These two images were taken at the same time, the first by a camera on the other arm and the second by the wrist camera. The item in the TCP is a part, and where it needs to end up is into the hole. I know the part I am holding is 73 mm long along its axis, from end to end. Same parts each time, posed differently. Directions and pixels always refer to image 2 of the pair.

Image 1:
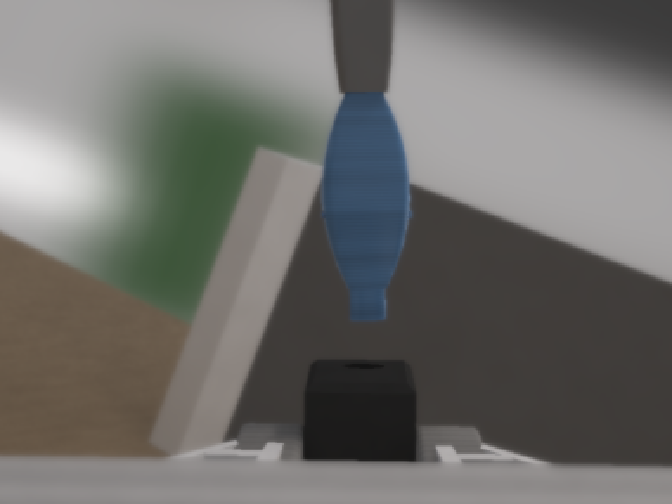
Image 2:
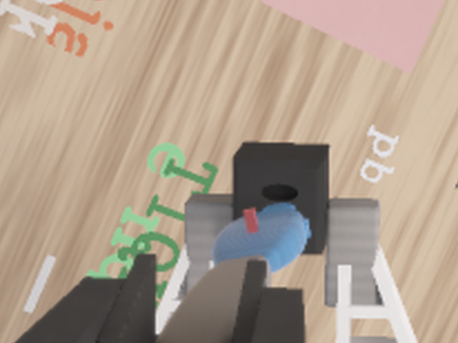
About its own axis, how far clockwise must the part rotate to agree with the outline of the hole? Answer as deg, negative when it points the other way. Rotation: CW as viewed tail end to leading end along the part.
12

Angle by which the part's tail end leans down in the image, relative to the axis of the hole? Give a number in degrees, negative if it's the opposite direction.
-1

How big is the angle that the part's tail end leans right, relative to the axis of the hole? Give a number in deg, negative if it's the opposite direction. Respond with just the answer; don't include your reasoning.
-2

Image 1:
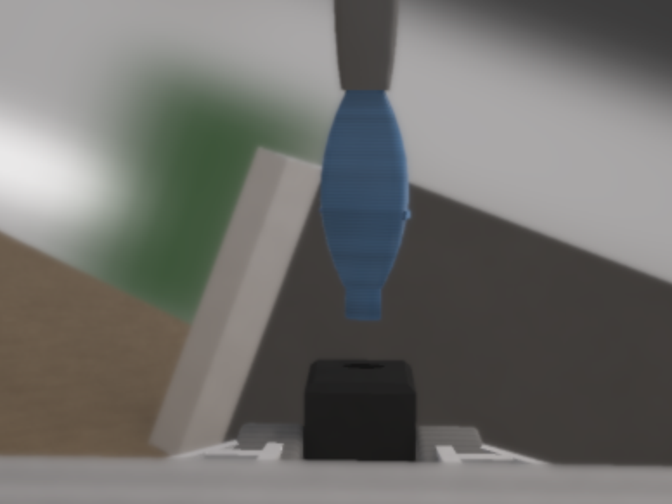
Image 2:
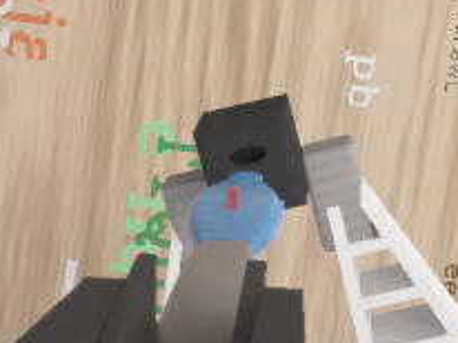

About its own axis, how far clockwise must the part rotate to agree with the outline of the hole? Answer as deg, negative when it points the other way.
-15

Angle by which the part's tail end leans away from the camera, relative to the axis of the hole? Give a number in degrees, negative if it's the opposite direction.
0

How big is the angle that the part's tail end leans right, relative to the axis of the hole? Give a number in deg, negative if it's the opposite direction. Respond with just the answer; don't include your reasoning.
0
